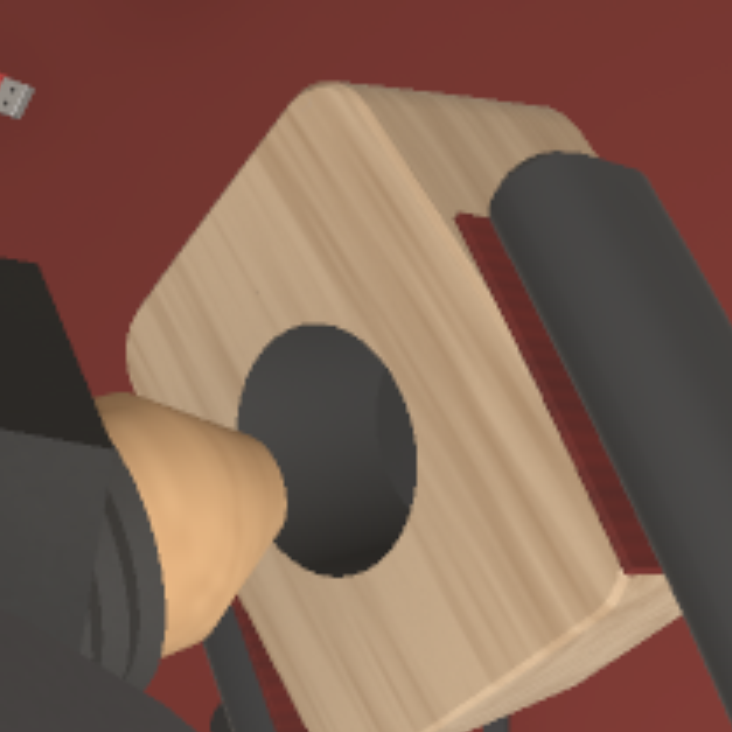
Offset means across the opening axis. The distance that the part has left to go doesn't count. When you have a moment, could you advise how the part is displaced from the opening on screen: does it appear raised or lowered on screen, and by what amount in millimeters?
Lowered, 3 mm

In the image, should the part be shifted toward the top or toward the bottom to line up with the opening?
Toward the top

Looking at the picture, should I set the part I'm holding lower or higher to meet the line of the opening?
higher

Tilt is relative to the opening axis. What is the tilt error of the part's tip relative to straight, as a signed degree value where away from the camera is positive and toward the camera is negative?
-4°

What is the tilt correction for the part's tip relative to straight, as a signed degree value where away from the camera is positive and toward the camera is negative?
+4°

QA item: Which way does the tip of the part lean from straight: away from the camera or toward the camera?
The tip leans 4° toward the camera.

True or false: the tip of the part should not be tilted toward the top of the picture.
True

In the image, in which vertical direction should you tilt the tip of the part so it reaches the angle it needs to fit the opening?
Down

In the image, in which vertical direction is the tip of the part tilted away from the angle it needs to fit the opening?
Up

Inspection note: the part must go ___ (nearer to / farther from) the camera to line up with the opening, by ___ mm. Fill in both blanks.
Nearer to, 8 mm

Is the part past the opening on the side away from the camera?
Yes

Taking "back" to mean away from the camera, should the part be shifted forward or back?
forward
